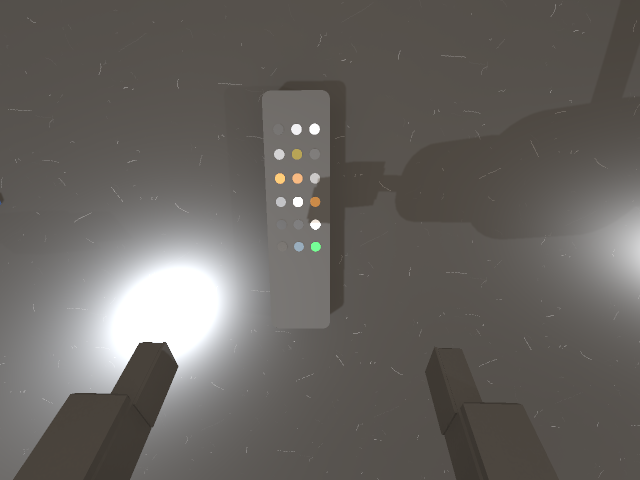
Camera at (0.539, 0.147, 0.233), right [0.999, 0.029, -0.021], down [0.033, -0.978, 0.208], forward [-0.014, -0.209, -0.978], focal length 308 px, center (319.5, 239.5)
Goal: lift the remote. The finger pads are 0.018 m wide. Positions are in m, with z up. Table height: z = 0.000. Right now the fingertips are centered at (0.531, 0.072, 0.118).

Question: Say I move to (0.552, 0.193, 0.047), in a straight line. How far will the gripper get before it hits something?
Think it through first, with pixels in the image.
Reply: Path of the gripper's tip: (300, 356) to (351, 90)
Height above the table: 0.118 m to 0.047 m
Nothing is in the way.
Answer: All the way

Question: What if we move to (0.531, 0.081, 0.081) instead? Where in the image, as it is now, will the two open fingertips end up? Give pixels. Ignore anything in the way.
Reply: (205, 301) and (408, 304)

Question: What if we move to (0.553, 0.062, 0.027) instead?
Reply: (266, 296) and (416, 298)

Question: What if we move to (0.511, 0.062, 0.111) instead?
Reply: (139, 364) and (377, 369)

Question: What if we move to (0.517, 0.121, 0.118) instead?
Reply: (127, 239) and (404, 243)

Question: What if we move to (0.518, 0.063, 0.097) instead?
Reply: (167, 345) and (385, 350)

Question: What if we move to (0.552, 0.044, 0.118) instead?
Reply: (225, 413) and (471, 419)

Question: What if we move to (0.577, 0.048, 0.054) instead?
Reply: (296, 334) and (465, 337)
